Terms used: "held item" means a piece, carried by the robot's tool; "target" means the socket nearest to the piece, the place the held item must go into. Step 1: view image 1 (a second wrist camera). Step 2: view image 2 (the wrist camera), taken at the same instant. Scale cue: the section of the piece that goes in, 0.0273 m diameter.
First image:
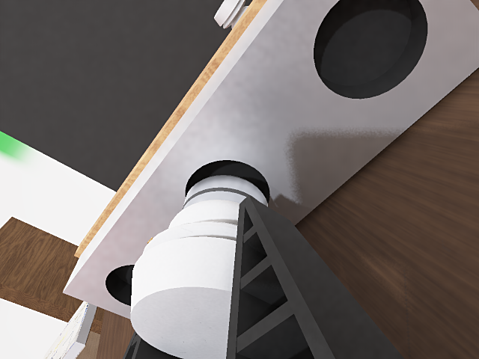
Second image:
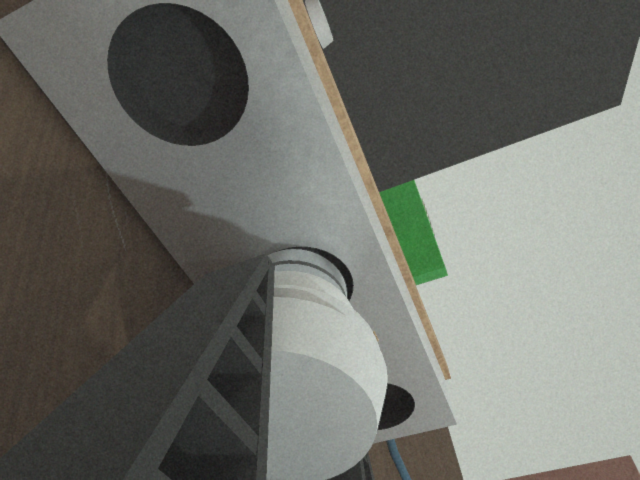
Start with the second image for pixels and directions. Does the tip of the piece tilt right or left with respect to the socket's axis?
Right

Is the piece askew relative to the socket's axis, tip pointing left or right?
Right

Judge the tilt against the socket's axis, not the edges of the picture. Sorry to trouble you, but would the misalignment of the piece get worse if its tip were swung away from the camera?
Yes

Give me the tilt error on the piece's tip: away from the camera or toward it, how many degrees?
Away from the camera, 6°

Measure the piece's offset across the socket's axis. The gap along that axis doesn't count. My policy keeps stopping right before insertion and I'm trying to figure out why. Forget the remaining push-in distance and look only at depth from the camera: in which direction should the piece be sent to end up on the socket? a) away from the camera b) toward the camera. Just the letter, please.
a
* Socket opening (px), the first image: (227, 195)
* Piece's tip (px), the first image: (226, 205)
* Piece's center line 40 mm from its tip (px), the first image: (209, 320)
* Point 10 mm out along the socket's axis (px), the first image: (226, 215)
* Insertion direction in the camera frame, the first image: [0.00, -0.58, 0.81]
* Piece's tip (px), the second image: (296, 290)
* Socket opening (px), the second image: (302, 287)
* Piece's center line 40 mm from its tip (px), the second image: (278, 413)
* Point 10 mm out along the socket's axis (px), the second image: (301, 313)
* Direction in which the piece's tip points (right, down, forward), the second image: [0.04, -0.49, 0.87]
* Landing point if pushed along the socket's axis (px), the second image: (296, 284)
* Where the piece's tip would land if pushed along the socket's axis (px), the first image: (227, 200)
